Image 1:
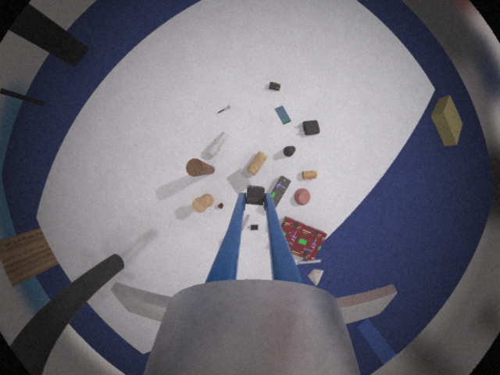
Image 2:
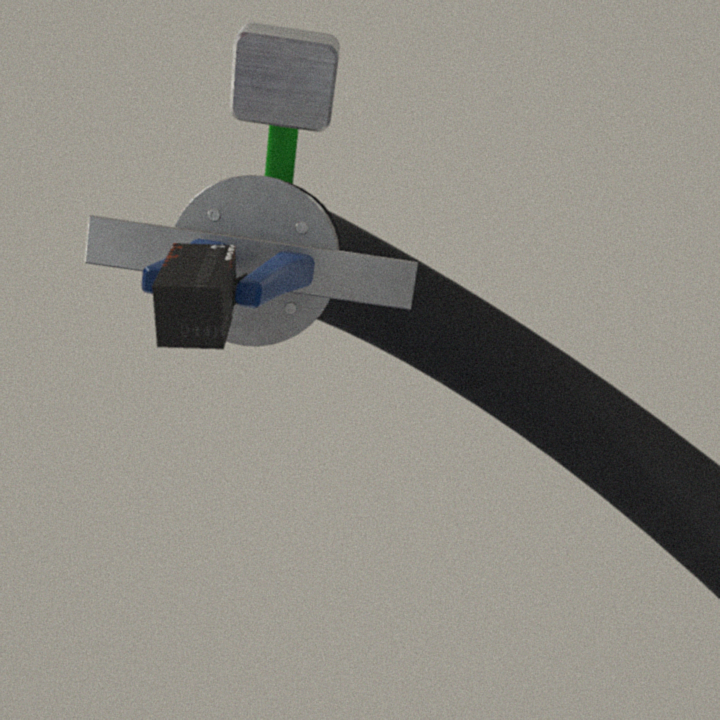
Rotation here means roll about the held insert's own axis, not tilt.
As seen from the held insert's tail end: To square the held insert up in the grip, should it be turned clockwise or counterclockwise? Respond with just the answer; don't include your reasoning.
Counterclockwise
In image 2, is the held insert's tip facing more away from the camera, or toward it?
Toward
